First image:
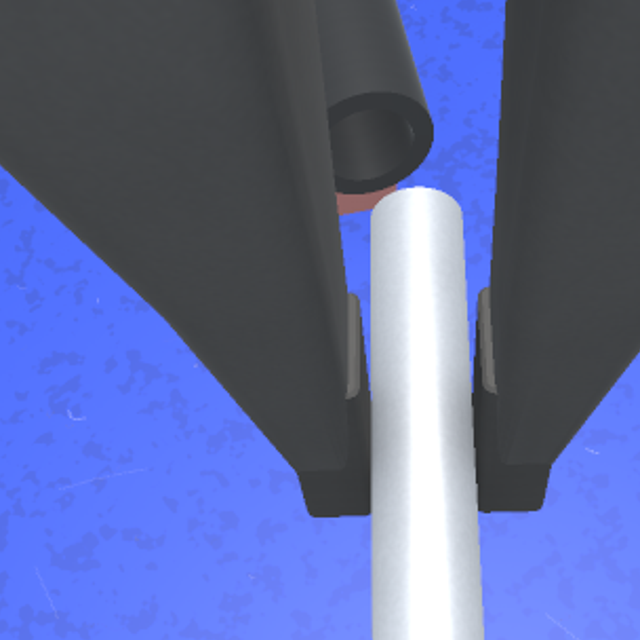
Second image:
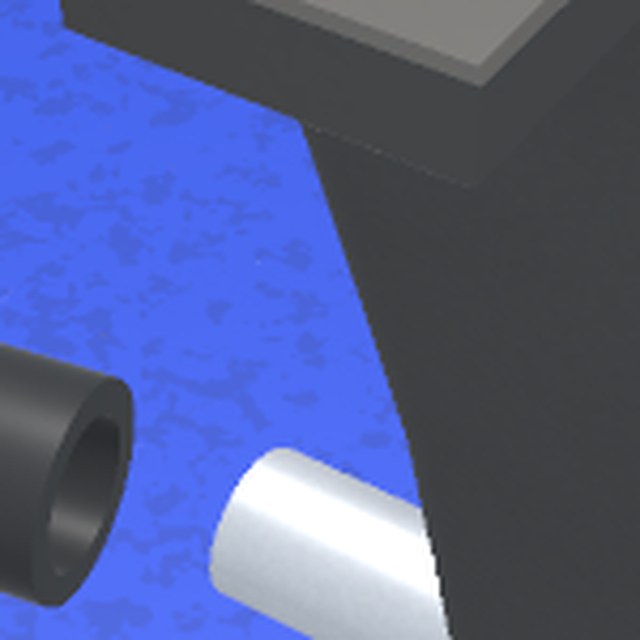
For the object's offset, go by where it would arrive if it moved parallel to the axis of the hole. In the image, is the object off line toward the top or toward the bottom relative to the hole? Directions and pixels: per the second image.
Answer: Toward the top
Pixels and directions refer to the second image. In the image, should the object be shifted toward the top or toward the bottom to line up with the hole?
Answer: Toward the bottom
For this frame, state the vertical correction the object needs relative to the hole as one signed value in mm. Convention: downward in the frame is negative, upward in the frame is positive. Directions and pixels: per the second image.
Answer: -2.2 mm
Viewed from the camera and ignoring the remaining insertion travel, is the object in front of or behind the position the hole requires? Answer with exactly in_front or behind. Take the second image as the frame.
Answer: behind
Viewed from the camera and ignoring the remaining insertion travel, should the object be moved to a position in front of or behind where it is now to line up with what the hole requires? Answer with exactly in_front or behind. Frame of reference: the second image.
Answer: in_front
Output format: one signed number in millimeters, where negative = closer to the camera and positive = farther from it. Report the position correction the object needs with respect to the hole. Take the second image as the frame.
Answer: -4.5
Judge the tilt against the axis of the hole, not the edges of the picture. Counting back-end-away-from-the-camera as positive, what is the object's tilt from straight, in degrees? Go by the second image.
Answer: -8 degrees
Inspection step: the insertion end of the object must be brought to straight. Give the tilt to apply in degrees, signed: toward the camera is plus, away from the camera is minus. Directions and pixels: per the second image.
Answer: 8°
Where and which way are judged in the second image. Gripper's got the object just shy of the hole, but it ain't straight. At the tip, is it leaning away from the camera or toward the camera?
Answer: Away
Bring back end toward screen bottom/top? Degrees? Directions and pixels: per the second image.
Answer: Toward screen top, 8°
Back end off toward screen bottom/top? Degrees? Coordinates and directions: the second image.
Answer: Toward screen bottom, 8°
